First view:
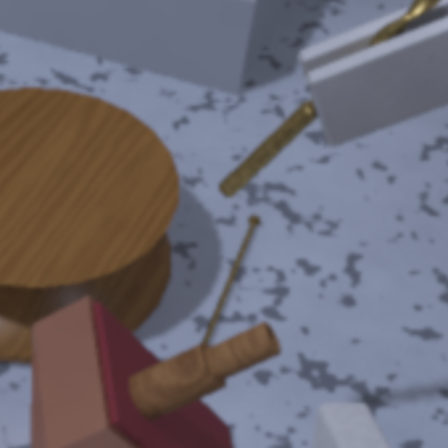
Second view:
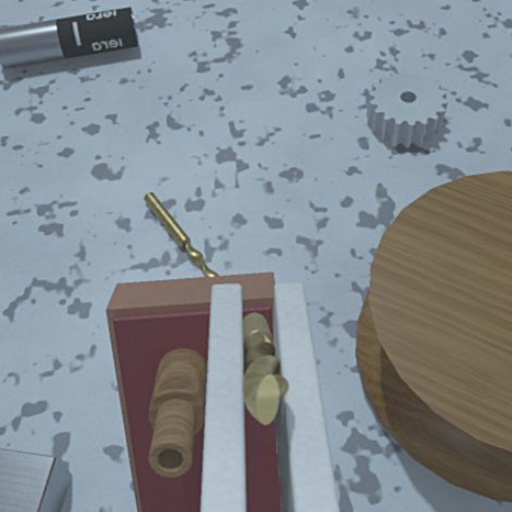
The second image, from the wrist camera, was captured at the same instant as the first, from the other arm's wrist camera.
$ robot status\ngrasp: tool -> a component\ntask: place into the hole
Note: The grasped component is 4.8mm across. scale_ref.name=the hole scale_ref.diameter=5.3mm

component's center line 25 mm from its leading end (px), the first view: (297, 122)
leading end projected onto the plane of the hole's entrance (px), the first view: (195, 207)
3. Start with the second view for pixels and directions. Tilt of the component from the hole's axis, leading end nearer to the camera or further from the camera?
further
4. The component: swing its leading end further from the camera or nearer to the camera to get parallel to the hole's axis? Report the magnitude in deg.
19° nearer
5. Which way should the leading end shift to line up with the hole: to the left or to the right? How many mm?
15 mm left
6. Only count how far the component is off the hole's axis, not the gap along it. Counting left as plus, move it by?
15 mm
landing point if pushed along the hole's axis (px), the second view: (253, 307)
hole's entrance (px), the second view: (170, 460)
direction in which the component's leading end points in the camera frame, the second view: [0.00, -0.02, 1.00]
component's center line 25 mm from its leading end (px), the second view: (257, 343)
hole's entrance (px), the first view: (273, 337)
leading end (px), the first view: (224, 191)
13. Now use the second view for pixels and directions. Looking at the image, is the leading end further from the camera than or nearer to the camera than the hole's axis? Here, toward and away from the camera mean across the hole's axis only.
nearer
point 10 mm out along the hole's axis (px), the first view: (309, 320)
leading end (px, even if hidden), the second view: (254, 325)
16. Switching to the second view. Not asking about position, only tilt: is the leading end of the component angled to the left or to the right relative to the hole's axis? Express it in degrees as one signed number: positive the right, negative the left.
2
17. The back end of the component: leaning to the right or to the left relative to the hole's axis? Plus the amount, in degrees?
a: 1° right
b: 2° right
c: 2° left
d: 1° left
c
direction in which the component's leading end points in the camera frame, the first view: [-0.55, 0.56, 0.62]
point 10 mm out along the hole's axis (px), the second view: (165, 490)
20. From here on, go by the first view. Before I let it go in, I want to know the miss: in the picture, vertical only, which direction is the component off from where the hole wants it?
Up
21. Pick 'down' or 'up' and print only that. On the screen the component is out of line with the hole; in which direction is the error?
up
